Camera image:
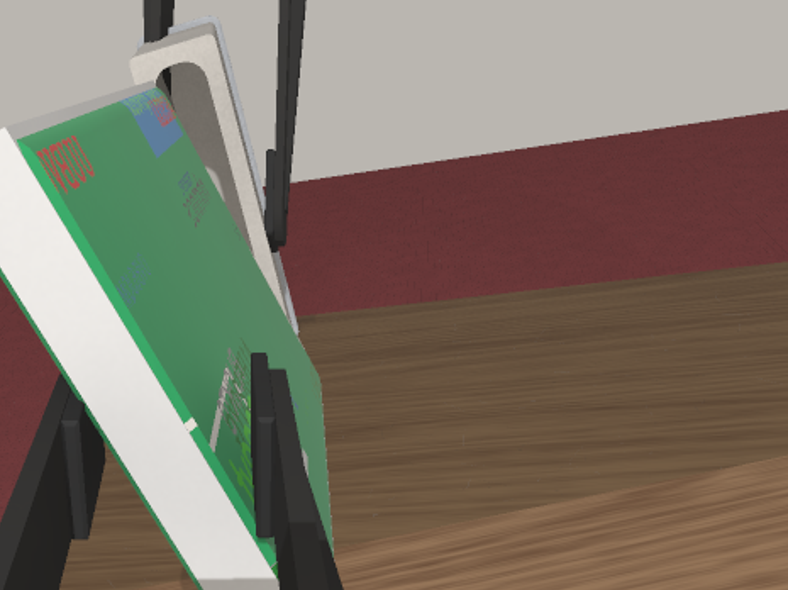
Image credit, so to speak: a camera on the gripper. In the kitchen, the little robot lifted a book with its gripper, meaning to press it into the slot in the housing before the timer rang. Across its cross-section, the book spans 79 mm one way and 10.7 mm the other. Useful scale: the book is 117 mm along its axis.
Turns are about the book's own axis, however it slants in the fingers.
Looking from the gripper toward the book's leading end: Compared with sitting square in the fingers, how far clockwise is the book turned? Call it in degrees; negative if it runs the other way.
-28
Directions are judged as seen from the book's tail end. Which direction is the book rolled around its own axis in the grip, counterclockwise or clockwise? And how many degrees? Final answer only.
Counterclockwise, 28°
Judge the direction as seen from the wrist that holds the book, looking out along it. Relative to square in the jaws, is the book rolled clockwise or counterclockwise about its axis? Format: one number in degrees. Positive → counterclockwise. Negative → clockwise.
28
